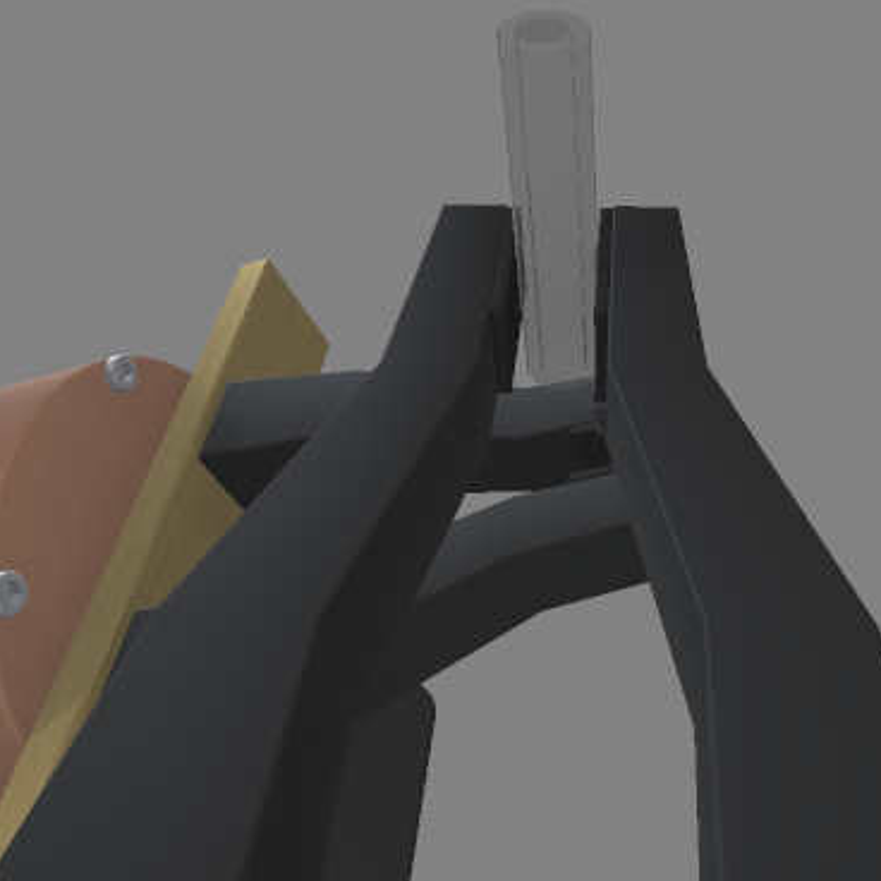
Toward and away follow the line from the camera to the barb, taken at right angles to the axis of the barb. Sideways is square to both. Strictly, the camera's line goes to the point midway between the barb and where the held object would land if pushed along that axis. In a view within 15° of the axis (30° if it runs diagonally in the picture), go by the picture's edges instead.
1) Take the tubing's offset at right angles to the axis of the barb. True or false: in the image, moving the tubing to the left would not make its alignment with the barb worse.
False

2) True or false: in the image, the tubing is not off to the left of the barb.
False

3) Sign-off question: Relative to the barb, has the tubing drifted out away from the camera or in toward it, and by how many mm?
In toward the camera, 0.9 mm

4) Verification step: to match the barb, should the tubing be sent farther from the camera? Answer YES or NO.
YES

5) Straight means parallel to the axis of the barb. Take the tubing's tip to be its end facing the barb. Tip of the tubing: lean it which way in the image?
Right

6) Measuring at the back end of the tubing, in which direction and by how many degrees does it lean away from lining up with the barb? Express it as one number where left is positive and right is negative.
-17.1°
